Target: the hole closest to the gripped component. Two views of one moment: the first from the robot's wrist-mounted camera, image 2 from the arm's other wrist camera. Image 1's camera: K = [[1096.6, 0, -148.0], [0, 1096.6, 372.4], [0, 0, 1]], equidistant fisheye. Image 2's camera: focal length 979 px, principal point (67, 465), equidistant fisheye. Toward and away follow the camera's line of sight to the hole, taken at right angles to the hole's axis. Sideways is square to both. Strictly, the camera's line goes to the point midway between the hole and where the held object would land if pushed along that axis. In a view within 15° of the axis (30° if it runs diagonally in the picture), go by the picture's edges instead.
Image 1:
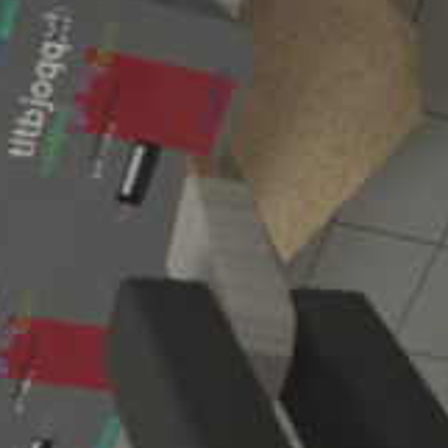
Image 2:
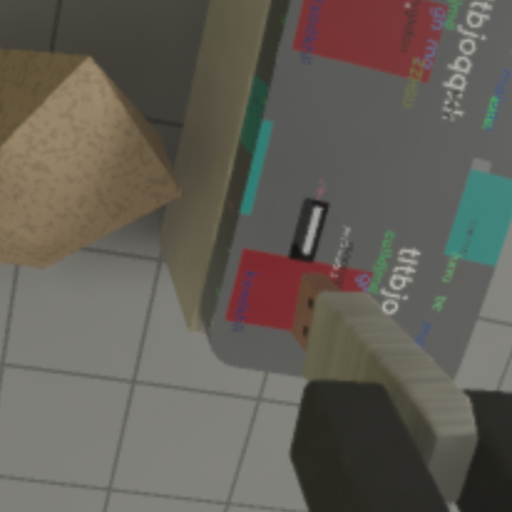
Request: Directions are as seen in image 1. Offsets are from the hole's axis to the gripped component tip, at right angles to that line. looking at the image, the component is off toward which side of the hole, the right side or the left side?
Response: the right side
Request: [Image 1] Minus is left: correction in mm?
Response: -8 mm
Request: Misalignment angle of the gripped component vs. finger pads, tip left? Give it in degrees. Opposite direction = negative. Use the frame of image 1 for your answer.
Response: -8
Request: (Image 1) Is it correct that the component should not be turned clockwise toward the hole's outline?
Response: No
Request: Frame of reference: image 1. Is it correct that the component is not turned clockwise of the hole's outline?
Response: Yes
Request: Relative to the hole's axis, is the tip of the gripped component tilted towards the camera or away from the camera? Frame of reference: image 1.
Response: Away
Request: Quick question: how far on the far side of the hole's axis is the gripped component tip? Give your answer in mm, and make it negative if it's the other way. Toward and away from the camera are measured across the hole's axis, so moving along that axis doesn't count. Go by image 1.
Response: -4
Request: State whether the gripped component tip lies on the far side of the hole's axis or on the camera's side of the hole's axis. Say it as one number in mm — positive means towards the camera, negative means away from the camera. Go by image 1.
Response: 4
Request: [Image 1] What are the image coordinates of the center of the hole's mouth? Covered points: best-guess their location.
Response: (138, 173)
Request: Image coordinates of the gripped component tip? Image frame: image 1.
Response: (195, 187)
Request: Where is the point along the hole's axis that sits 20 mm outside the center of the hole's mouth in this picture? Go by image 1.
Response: (166, 232)
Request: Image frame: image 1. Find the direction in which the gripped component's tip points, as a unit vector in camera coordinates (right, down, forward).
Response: [0.12, -0.60, 0.79]
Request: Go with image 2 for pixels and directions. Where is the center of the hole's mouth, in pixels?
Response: (308, 230)
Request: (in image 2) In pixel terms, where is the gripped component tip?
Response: (307, 303)
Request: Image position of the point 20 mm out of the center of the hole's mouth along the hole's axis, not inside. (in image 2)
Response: (337, 268)
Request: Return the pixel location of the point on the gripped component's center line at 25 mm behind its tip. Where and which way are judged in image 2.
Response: (365, 370)
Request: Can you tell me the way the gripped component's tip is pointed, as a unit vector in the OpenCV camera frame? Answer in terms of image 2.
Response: [-0.16, -0.55, 0.82]
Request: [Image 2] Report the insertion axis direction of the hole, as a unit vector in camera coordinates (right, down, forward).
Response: [-0.03, -0.54, 0.84]
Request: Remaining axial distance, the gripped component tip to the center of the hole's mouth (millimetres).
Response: 18 mm
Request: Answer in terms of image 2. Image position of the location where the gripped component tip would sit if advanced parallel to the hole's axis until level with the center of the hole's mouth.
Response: (284, 266)
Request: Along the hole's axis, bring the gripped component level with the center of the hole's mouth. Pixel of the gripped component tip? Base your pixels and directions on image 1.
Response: (167, 136)
